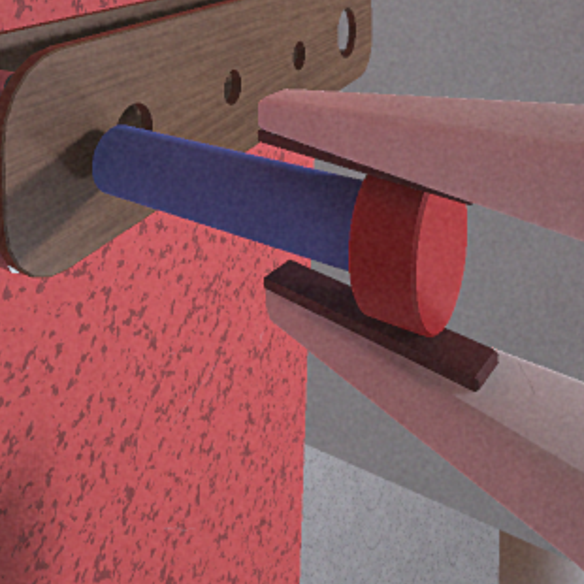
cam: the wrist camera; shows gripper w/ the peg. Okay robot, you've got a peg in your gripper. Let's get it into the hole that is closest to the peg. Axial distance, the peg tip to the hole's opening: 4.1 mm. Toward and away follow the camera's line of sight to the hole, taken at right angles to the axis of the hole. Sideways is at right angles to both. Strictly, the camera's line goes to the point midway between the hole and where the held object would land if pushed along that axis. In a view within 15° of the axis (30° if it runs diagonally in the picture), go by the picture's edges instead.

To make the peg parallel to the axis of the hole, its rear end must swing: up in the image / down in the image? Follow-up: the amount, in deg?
1 degree up
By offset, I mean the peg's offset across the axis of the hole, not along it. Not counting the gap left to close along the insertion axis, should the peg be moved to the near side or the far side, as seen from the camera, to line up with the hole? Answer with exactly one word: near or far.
far
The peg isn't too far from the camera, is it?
No, it isn't.
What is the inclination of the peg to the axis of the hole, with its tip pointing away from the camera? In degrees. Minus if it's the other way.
5
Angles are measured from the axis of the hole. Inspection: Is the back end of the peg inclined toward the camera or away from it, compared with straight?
The back end is inclined 5° toward the camera.
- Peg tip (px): x=116, y=158
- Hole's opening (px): x=133, y=134
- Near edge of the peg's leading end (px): x=93, y=154
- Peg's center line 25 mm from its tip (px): x=222, y=188
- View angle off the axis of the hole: 53 degrees
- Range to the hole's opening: 14.8 cm
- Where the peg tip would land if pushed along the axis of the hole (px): x=100, y=155
